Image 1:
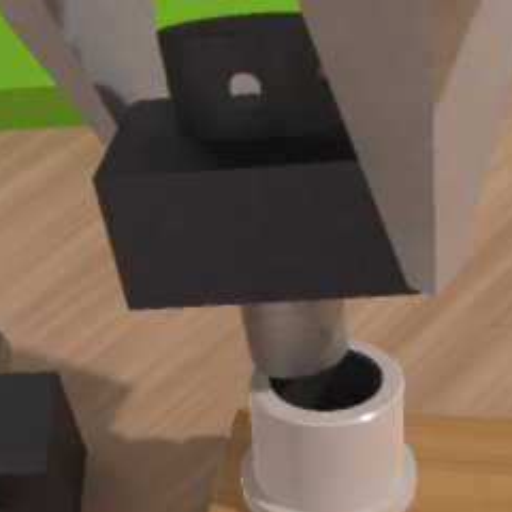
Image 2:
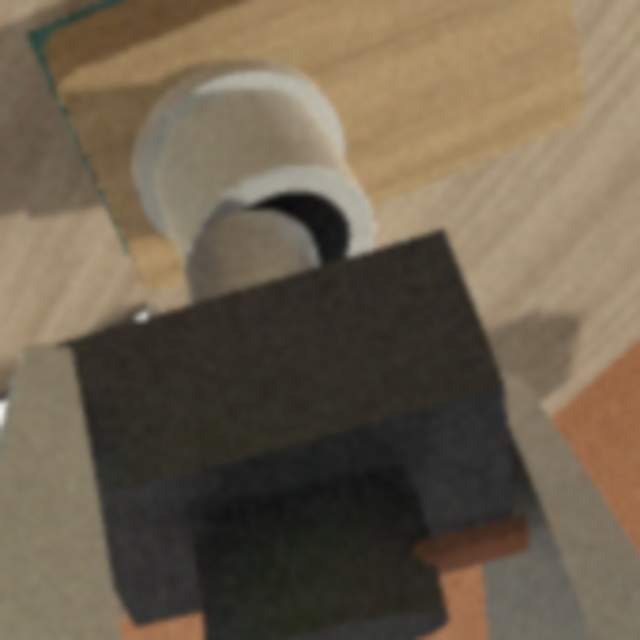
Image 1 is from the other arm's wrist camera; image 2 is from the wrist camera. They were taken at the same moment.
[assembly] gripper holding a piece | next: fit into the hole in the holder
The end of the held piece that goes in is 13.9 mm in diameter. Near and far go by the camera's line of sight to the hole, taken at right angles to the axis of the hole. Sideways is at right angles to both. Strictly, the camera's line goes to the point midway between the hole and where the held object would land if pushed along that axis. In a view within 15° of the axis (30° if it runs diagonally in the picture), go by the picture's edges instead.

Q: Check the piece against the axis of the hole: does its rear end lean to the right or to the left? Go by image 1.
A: left

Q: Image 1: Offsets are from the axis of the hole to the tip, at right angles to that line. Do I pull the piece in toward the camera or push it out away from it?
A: Pull it in toward the camera, 3.3 mm.

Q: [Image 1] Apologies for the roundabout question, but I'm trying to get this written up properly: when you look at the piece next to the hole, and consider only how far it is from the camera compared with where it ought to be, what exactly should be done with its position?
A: Move it closer to the camera
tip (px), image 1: [300, 350]
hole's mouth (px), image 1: [326, 378]
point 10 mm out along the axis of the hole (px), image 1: [324, 315]
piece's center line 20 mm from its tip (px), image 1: [276, 221]
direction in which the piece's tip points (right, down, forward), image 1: [0.12, 0.75, 0.65]
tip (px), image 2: [249, 259]
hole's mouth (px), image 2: [283, 251]
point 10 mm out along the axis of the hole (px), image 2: [311, 312]
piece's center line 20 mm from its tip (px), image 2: [283, 406]
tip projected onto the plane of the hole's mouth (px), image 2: [243, 245]
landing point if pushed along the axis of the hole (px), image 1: [300, 365]
